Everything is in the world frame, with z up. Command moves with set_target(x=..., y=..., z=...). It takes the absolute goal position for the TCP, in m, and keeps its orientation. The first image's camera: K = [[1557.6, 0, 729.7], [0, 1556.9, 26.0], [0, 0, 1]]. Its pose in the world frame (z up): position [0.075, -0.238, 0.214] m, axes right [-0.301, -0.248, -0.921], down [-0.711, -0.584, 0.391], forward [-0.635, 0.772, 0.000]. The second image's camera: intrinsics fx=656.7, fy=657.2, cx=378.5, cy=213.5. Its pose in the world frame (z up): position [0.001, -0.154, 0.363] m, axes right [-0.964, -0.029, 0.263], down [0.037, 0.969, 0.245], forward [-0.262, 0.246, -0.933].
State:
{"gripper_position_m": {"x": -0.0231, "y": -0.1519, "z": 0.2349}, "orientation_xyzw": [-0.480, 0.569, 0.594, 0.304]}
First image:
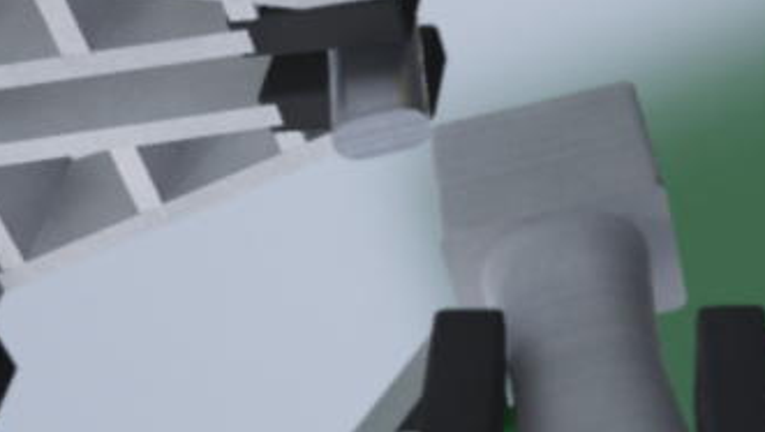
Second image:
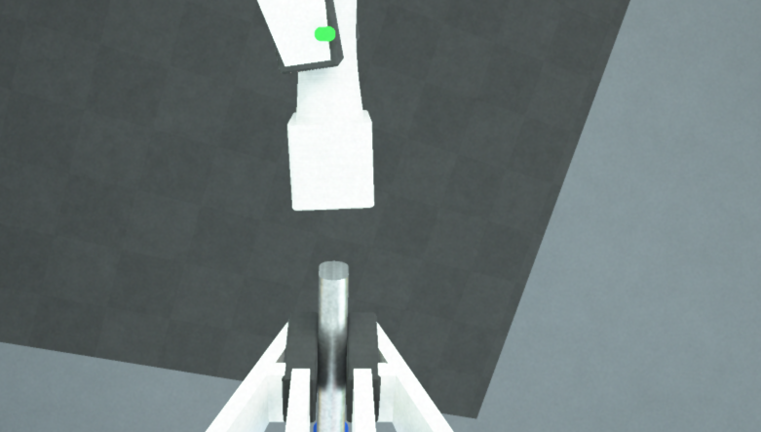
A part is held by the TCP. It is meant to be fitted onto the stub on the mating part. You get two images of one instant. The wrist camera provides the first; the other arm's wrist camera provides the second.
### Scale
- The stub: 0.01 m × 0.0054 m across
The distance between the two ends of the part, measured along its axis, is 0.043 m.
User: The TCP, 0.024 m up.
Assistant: set_target(x=-0.0231, y=-0.1519, z=0.2589)

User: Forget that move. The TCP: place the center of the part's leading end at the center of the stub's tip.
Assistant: set_target(x=-0.0202, y=-0.1416, z=0.2499)
